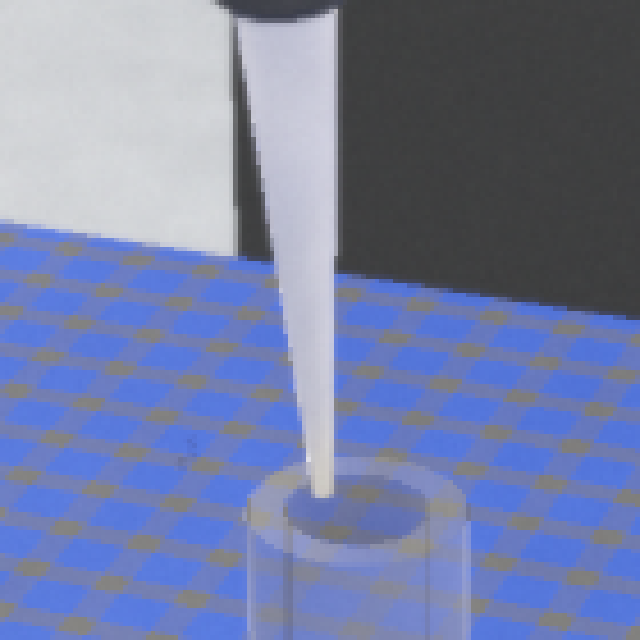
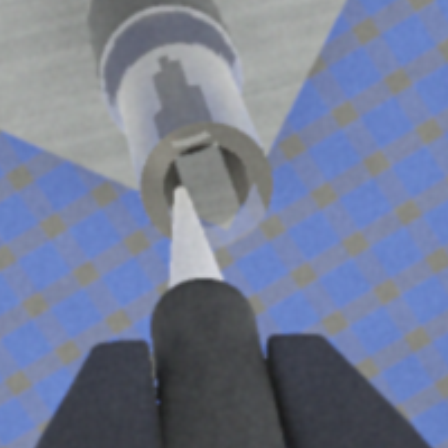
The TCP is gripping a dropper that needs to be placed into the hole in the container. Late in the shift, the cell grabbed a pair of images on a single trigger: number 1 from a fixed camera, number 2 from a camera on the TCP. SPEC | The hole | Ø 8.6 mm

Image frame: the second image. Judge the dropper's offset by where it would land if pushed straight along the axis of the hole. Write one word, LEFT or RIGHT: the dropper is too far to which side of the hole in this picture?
LEFT
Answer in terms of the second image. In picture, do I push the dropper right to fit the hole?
Yes
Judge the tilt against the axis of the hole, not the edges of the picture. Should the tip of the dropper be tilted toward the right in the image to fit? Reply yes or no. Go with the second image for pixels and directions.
no
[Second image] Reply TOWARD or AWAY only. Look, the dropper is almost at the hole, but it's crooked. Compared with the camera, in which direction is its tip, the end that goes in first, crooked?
TOWARD
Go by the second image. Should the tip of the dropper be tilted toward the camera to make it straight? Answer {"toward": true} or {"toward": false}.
{"toward": false}
